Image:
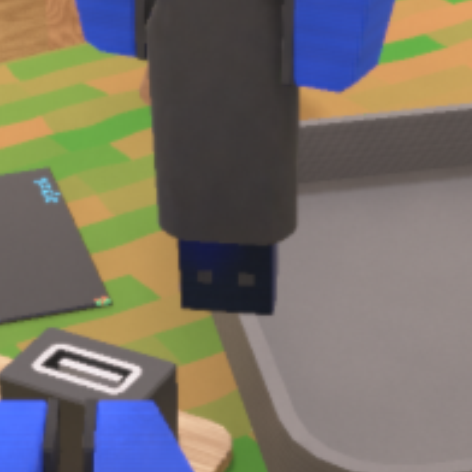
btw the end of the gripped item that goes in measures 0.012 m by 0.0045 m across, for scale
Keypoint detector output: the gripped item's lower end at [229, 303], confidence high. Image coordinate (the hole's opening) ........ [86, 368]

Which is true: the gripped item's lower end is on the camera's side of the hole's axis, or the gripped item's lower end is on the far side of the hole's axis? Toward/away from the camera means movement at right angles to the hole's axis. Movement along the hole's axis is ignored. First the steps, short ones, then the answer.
Tip at [229, 303], hole at [86, 368]
Gap along the axis ≈ 12.3 mm
Pushed straight in, it lands at [228, 380]
Its miss has a component of 17.1 px towards the camera
Scale that way ≈ 4.23 px/mm
Offset = 17.1 / 4.23 = 4.0 mm
Answer: camera's side

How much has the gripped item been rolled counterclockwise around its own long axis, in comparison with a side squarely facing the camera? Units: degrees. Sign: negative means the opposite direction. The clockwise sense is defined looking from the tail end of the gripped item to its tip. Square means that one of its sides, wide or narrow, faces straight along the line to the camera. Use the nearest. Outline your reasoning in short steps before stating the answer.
Across its tip, its midline runs from [183, 299] to [275, 306]
Square to the camera, that would run from [182, 304] to [275, 301]
So it's rolled about 10° clockwise
Answer: -10

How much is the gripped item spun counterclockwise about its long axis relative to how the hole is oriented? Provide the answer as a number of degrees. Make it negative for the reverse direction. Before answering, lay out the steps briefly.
Across its tip, its midline runs from [183, 299] to [275, 306]
Matched to the hole, that would run from [188, 291] to [271, 315]
So it's rolled about 18° counterclockwise
Answer: 18

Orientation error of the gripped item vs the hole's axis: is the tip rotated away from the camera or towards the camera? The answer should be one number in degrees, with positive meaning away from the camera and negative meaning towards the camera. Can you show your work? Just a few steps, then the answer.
If it were straight, the gripped item would be seen about 58° from end-on
It's seen about 52° from end-on
Its tail end leans 58 - 52 = 6° towards the camera, so its tip points away from the camera
Answer: 6
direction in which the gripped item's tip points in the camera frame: [0.07, 0.72, 0.69]
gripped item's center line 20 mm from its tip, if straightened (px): [230, 161]
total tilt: 6°
